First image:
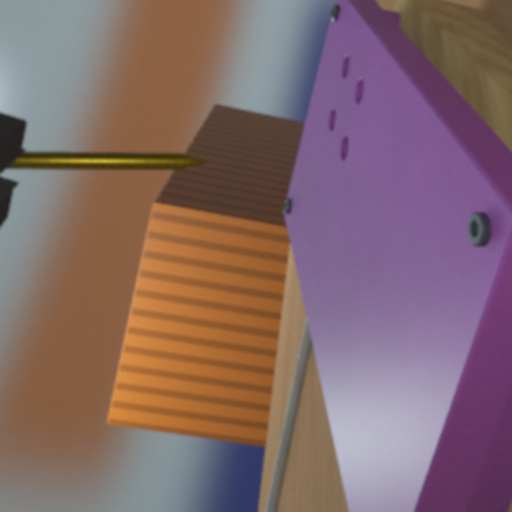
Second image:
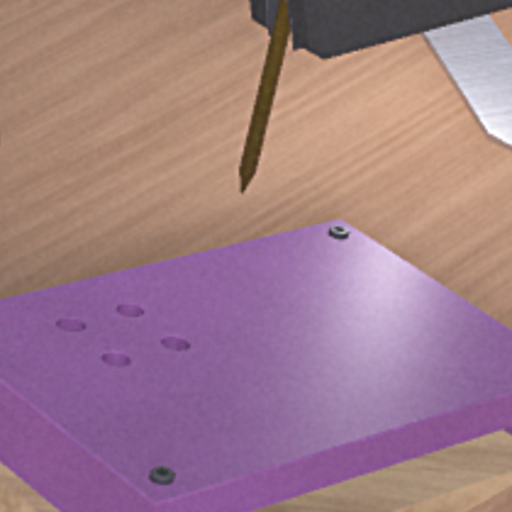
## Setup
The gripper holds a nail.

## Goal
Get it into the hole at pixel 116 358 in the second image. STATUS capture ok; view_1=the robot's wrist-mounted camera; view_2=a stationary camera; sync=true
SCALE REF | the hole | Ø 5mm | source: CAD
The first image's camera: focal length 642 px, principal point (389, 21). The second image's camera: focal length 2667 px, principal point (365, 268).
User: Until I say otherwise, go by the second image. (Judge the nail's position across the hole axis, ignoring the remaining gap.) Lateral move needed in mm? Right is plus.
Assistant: -16.5 mm
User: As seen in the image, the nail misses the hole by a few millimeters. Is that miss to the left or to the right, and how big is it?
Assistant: To the right, 16.5 mm
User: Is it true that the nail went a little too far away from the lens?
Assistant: Yes
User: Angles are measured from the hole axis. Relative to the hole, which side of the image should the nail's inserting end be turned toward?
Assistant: Right
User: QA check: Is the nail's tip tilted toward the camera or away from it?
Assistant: The tip is tilted 4° away from the camera.
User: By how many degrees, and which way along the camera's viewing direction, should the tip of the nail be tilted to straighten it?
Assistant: 4° toward the camera
